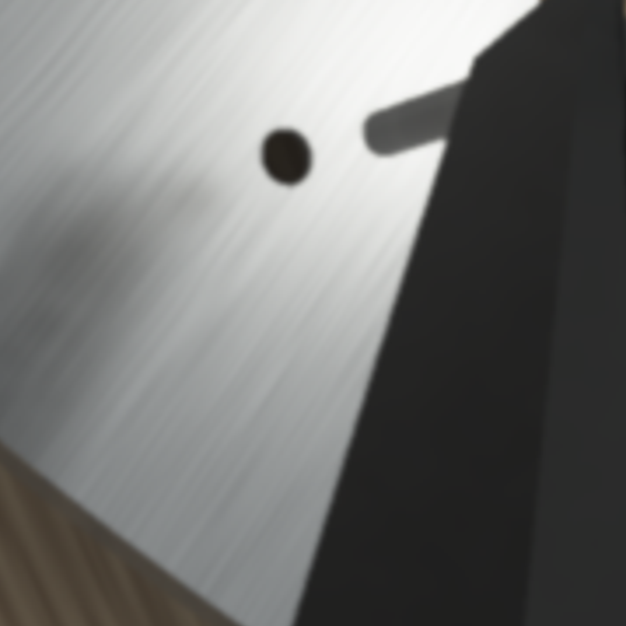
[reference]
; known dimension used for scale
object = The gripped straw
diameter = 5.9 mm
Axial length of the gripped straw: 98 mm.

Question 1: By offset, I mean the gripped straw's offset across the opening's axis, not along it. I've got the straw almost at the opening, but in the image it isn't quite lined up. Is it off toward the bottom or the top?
bottom
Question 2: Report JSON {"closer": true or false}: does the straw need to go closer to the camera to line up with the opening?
{"closer": false}
